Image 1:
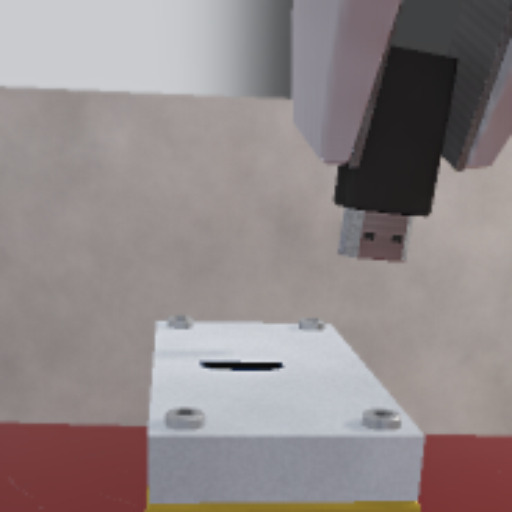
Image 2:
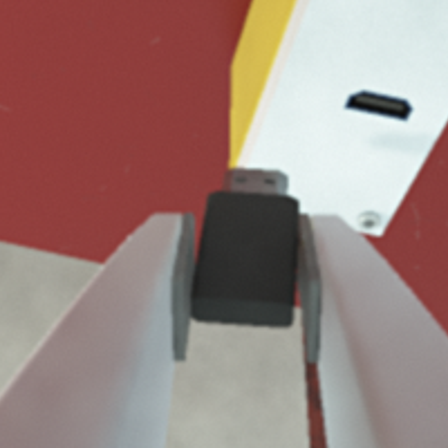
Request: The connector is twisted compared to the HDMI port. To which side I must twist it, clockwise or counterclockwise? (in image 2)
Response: Clockwise

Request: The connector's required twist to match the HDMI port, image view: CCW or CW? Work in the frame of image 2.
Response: CW

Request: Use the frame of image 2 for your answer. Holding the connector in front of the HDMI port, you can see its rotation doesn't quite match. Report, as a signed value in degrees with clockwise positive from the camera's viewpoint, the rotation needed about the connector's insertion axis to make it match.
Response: +15 degrees

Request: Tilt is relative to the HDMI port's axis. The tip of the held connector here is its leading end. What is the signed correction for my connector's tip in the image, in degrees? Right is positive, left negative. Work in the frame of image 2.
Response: -5°

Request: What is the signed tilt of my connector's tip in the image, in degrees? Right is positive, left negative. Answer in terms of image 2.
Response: 5°

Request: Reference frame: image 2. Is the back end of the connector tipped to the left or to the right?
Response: left

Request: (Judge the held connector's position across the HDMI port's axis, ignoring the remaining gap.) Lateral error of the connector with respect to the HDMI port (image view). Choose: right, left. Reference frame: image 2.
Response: Left

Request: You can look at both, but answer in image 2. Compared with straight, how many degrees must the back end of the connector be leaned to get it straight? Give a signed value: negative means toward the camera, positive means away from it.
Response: +2°
